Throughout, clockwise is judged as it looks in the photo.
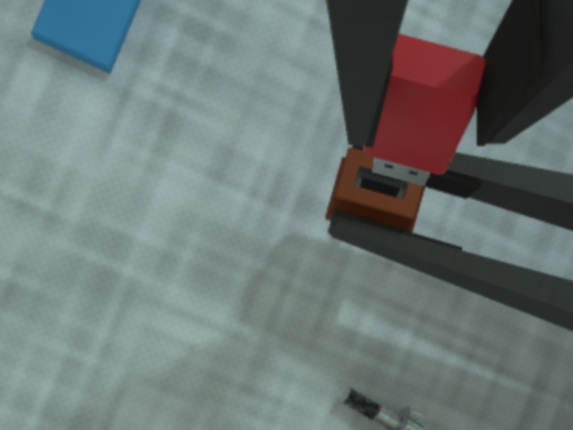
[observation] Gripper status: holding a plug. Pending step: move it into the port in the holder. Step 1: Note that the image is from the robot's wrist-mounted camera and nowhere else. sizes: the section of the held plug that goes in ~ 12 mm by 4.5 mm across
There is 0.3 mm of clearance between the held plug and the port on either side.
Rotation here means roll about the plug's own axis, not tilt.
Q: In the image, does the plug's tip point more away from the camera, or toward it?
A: Away

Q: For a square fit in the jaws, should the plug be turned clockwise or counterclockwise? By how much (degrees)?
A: 16° counterclockwise

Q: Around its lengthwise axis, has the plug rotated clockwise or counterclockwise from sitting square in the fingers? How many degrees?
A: 16° clockwise
